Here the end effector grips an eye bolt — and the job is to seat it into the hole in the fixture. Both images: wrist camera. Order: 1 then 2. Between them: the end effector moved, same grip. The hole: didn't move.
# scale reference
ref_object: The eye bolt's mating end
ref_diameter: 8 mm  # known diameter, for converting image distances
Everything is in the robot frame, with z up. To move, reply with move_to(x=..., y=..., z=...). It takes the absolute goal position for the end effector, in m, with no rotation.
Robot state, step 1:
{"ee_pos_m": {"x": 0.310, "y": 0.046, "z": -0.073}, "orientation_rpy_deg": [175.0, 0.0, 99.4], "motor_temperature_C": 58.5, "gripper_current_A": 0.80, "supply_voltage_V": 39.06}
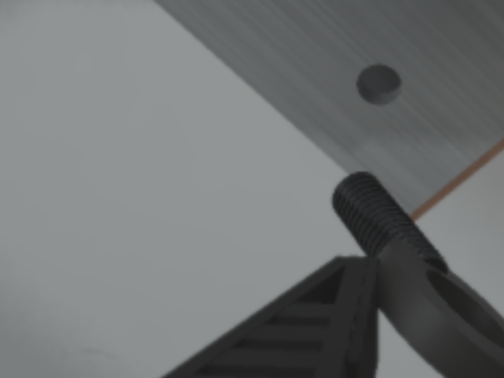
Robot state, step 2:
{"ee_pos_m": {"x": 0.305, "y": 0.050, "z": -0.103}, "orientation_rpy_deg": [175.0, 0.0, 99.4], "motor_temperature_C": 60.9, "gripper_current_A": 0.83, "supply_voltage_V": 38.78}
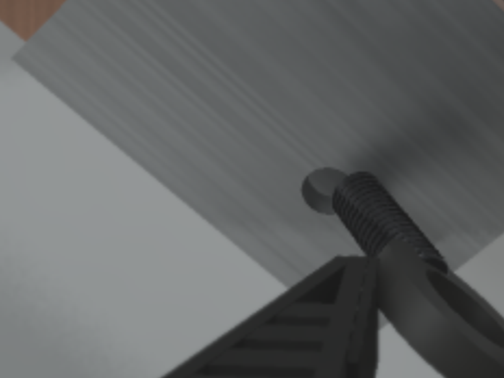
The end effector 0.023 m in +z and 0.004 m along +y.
move_to(x=0.305, y=0.054, z=-0.080)

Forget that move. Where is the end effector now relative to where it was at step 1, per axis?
{"x": -0.005, "y": 0.004, "z": -0.030}

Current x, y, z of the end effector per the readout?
{"x": 0.305, "y": 0.050, "z": -0.103}
